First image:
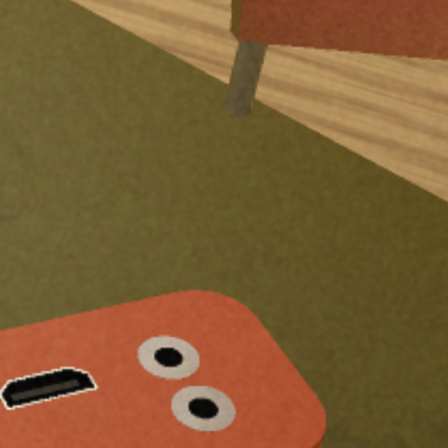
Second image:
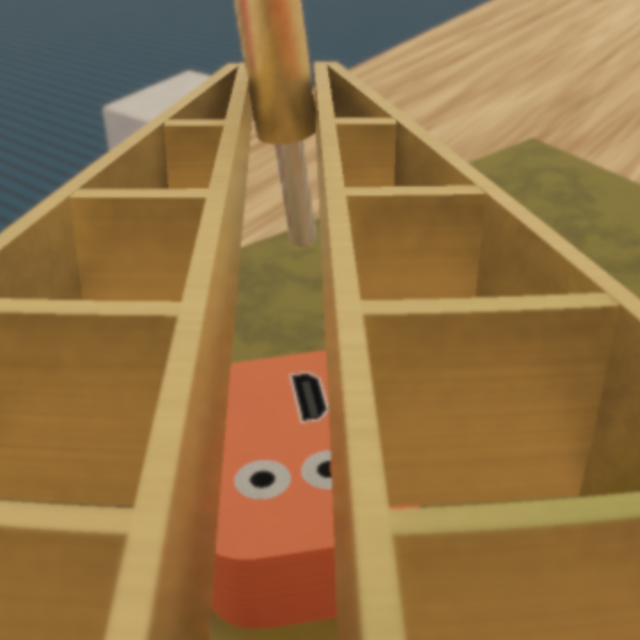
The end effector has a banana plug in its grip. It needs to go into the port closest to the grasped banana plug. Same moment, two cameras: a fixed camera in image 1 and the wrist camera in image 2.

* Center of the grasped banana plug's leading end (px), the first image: (236, 111)
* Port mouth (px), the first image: (168, 357)
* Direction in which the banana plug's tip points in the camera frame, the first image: [-0.09, 0.78, 0.62]

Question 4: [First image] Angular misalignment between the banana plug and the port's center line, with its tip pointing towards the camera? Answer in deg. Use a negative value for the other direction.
-2.8

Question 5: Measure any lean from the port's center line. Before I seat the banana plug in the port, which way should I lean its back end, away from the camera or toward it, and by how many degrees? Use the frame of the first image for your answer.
Away from the camera, by 2.8 degrees.
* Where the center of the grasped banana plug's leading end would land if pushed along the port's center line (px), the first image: (192, 362)
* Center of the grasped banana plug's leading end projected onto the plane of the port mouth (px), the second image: (320, 483)
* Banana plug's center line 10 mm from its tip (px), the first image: (250, 56)
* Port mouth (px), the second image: (329, 469)

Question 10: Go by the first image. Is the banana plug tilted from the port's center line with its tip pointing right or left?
Left

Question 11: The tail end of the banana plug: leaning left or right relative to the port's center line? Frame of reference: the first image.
Right
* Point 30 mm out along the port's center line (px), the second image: (321, 334)
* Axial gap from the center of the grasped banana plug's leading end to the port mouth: 49.4 mm

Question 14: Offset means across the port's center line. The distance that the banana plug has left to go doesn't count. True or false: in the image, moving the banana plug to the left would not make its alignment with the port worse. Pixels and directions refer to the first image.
True

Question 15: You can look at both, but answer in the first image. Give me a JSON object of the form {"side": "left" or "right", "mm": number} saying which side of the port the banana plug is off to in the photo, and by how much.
{"side": "right", "mm": 3.9}
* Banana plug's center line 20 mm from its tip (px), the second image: (285, 117)
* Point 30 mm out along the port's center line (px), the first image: (192, 211)
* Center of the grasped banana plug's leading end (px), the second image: (303, 241)
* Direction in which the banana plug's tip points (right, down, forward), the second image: [0.14, 0.89, 0.43]
